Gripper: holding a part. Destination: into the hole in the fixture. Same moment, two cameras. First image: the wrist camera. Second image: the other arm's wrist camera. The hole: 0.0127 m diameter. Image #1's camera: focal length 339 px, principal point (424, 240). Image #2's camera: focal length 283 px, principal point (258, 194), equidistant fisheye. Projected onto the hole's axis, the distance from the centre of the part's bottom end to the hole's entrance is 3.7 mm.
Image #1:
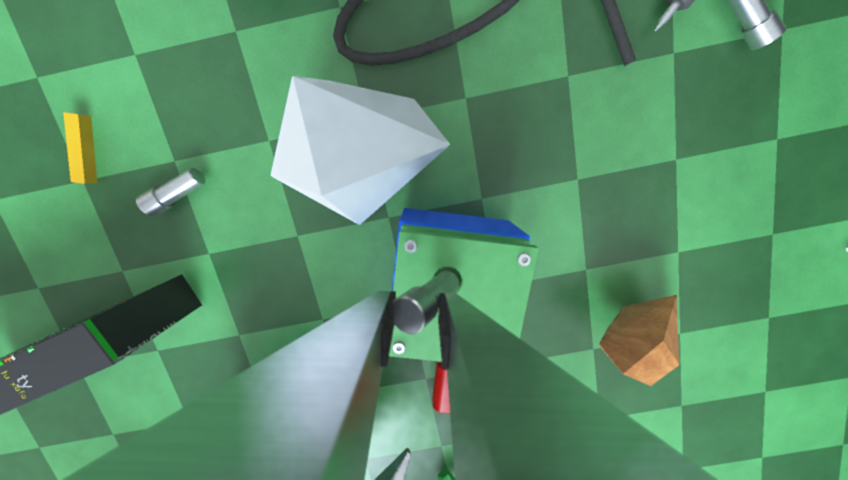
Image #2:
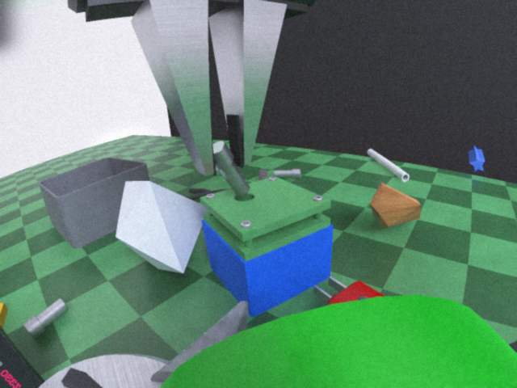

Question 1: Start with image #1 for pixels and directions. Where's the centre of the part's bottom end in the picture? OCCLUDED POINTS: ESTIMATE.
(448, 282)
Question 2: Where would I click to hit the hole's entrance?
(447, 281)
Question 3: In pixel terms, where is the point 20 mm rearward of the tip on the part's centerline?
(427, 299)
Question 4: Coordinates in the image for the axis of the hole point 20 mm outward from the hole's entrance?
(451, 299)
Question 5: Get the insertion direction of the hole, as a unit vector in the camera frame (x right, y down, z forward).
[0.00, -0.24, 0.97]
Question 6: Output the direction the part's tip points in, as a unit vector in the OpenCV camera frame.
[0.46, -0.21, 0.86]
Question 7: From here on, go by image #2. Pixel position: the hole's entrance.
(244, 196)
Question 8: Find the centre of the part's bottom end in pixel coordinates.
(243, 191)
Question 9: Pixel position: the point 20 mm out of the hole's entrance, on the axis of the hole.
(241, 166)
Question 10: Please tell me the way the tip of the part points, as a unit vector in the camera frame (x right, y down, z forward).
[0.43, 0.68, 0.59]
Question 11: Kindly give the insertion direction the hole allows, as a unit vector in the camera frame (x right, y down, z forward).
[0.08, 0.92, 0.38]
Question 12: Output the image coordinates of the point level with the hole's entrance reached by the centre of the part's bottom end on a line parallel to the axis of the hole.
(243, 196)
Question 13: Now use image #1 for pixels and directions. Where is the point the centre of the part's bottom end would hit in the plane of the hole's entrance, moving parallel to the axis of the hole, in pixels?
(447, 279)
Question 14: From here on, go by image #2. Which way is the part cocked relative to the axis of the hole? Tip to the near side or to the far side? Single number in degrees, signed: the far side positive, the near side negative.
+16
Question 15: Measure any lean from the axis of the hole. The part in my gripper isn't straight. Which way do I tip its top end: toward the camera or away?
Away from the camera.
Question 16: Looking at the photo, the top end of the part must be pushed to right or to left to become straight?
right
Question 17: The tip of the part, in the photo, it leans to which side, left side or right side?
right
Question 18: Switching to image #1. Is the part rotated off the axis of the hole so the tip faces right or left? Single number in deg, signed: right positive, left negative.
+27
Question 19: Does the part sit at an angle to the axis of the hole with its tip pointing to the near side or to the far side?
far side
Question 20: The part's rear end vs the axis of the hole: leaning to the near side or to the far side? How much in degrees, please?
6 deg to the near side
